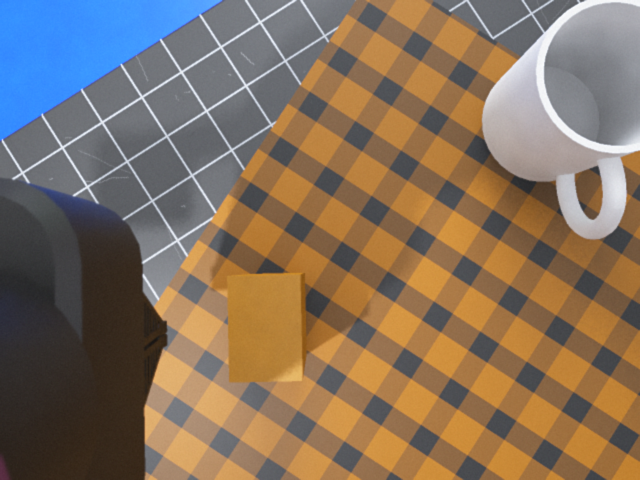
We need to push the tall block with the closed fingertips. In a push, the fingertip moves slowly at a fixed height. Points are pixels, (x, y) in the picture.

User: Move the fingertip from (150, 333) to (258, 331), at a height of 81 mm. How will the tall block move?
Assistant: It starts to tip over.
